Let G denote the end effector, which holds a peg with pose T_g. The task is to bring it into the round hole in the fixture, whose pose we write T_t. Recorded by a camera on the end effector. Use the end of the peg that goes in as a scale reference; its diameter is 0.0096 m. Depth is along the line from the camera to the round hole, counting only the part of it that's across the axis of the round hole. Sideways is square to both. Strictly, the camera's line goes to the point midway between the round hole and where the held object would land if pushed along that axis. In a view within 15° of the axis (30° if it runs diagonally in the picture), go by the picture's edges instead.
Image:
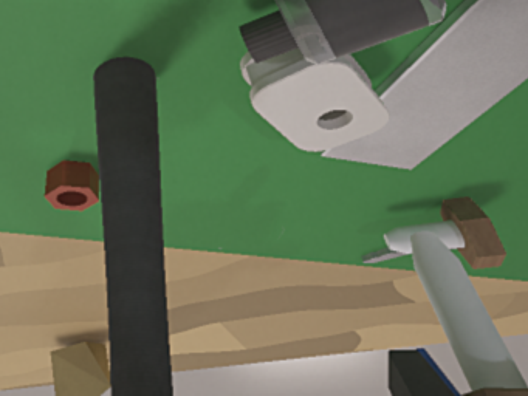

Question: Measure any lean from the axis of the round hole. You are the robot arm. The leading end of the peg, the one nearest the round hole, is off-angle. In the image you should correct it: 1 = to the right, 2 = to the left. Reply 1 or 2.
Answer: 2
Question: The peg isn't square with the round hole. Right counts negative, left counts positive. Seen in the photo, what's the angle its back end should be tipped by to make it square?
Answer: -2°
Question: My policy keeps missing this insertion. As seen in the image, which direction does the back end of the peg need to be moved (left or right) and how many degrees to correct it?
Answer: Right, 2 degrees
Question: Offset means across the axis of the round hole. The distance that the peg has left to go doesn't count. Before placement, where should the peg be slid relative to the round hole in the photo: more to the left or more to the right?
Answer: It should be slid more to the left.
